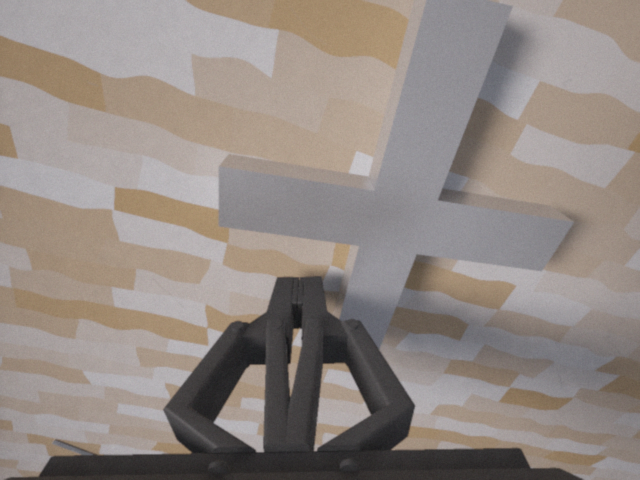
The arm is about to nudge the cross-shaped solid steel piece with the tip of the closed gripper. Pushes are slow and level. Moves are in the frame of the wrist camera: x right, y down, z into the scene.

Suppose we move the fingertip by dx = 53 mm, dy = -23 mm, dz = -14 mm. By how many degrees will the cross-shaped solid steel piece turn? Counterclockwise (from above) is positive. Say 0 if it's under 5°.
24

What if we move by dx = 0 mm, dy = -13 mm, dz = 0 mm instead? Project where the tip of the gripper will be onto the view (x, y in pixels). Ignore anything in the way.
(299, 263)

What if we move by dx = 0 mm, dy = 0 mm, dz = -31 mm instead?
(295, 301)

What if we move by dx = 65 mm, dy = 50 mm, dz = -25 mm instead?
(451, 417)
